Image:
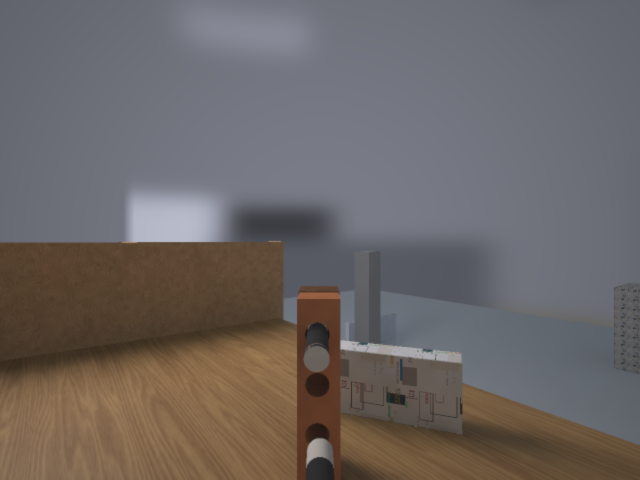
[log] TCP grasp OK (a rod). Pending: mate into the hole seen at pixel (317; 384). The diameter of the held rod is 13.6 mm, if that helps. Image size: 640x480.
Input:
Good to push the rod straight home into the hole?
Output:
Not yet. Shift the rod 1.9 mm left and 16.8 mm to the near side. Then slide it straight in.
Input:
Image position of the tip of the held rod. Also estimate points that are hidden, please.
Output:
[320, 451]
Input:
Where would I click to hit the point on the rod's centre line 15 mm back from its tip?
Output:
[320, 469]
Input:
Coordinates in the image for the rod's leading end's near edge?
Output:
[320, 438]
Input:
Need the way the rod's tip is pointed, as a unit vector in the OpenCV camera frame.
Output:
[0.00, 0.00, 1.00]
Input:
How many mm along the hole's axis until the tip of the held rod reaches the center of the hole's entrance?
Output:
43.9 mm
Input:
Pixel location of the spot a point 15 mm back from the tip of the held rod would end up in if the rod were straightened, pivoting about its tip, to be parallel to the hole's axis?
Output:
[320, 469]
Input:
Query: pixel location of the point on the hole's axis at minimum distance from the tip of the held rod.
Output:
[316, 419]
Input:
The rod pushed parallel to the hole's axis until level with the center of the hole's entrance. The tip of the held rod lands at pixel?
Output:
[320, 410]
